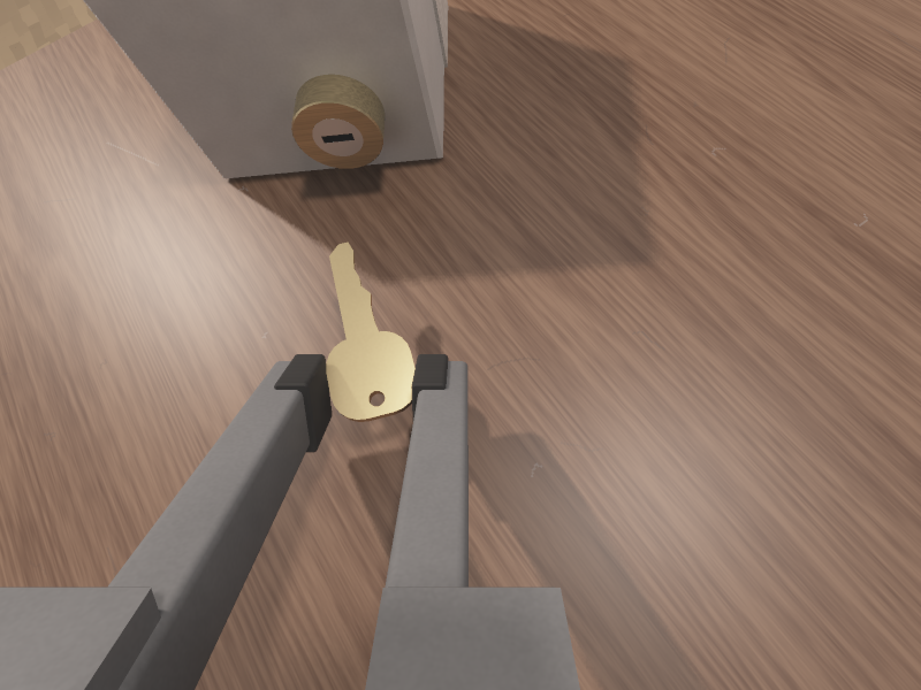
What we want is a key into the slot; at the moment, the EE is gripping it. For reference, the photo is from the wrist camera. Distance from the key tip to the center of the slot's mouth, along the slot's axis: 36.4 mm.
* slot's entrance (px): (338, 138)
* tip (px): (344, 245)
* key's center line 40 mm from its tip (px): (373, 379)
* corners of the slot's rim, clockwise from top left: (321, 136), (351, 133), (354, 140), (324, 143)
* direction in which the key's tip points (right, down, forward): [-0.26, -0.91, 0.31]
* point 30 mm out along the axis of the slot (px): (328, 220)
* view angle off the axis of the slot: 46.4°
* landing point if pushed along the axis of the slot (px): (353, 144)
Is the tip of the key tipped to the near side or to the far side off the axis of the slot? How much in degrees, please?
far side, 0.1°
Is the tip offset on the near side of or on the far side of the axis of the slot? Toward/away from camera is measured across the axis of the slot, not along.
far side
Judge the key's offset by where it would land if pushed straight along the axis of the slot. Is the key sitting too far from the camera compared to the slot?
Yes
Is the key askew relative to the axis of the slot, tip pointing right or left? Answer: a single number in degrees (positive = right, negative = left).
-15.0
